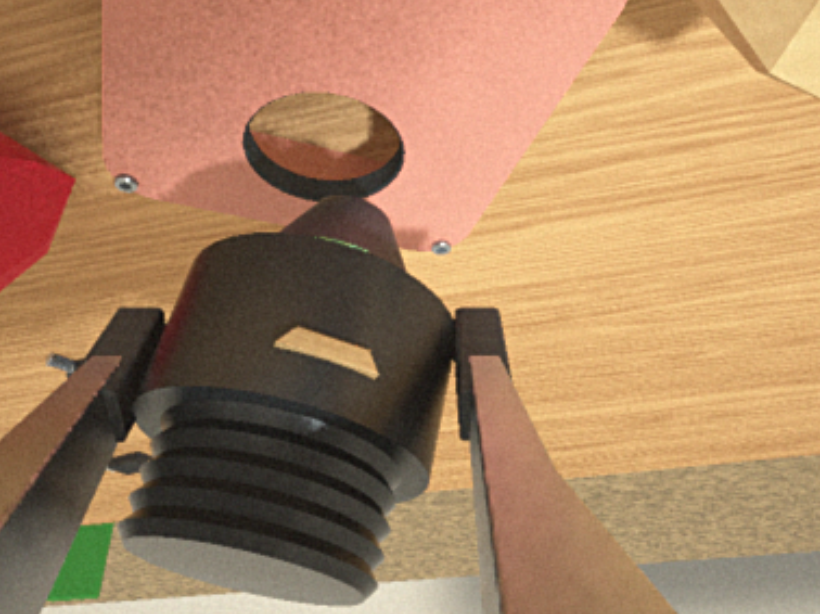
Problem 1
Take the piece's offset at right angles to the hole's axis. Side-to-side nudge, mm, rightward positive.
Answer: -7.5 mm
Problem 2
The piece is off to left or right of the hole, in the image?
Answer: Right
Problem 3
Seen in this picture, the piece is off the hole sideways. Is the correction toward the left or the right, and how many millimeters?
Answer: Toward the left, 7.5 mm
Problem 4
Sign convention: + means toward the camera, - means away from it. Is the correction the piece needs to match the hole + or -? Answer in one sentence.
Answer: The correction is +.
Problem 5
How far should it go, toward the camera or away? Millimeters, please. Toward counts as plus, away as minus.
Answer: +6.1 mm
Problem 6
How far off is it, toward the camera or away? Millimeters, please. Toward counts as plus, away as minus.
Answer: -6.1 mm
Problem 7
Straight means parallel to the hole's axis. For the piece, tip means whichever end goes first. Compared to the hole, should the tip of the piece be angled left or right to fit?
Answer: Left.
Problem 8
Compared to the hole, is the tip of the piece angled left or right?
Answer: Right.
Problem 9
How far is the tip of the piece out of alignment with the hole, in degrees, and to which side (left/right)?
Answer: 11 degrees, right
